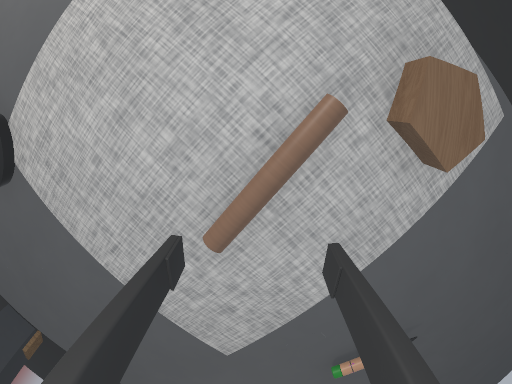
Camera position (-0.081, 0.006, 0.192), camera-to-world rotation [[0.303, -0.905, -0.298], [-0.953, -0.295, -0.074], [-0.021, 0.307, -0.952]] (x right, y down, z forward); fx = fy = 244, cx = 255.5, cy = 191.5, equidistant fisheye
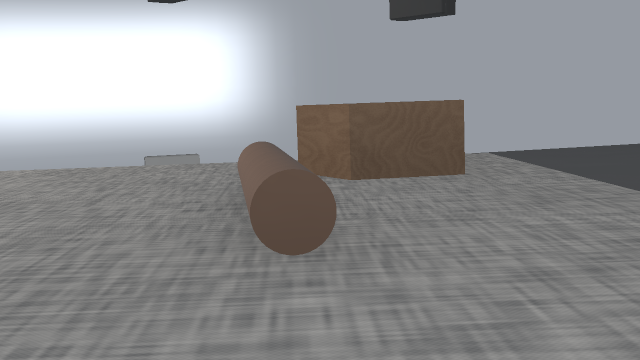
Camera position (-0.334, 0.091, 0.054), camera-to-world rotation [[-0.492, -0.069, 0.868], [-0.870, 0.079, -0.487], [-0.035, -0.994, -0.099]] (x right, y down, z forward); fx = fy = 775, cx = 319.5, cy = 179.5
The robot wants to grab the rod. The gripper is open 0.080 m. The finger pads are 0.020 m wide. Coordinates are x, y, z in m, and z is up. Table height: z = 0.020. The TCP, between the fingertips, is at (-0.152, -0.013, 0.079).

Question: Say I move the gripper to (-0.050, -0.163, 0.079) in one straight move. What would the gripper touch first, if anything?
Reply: Nothing

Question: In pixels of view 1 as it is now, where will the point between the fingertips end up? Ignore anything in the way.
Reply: (498, 174)

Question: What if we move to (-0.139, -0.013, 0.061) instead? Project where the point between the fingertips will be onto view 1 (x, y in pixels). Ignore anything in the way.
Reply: (261, 223)

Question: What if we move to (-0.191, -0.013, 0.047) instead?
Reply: (239, 274)
